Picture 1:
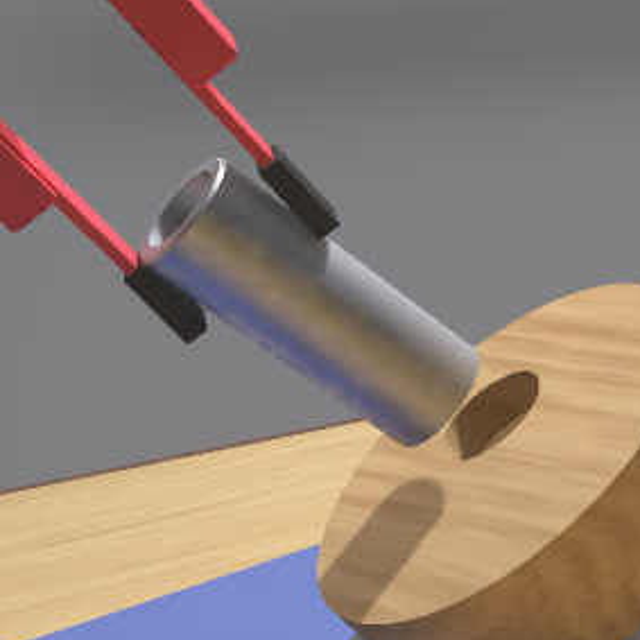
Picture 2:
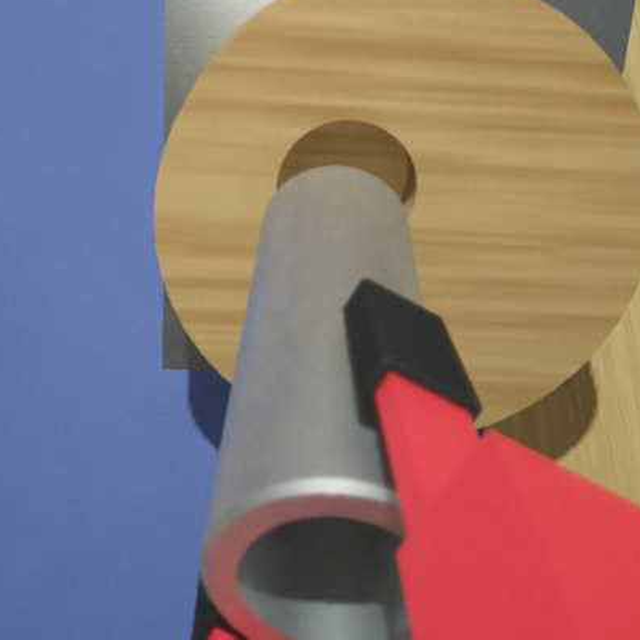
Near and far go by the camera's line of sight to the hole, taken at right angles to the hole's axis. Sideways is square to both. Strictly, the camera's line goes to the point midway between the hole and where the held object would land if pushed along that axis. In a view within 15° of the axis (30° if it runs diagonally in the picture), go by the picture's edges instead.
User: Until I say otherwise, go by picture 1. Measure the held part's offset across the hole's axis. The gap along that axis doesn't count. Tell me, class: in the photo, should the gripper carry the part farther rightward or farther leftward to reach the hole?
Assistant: It should carry it farther rightward.

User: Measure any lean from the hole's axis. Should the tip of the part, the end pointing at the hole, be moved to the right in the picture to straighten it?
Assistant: No

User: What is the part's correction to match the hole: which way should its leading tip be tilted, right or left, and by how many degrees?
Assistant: Left, 10 degrees

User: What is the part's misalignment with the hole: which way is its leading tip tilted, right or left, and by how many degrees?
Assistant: Right, 10 degrees
